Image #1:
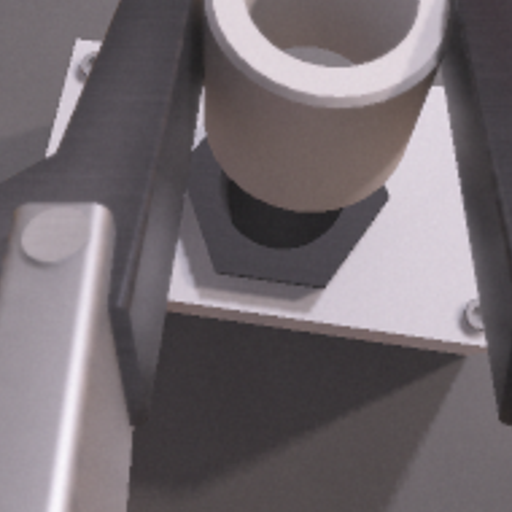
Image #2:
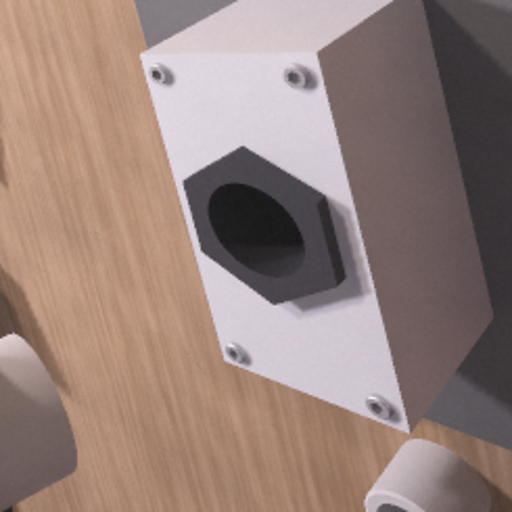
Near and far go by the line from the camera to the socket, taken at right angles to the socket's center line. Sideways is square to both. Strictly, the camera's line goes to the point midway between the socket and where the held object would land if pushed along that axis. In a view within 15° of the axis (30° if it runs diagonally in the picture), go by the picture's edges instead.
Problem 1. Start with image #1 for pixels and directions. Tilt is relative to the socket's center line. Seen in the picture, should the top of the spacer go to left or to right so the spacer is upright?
left
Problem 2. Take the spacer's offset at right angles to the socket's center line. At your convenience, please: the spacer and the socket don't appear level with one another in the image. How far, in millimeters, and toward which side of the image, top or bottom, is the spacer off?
Toward the bottom, 6 mm
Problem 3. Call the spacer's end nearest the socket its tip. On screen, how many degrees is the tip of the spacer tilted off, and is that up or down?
12°, down
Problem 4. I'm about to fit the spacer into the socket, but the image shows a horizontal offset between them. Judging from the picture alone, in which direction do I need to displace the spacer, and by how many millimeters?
Left, 6 mm.
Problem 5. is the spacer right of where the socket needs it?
yes
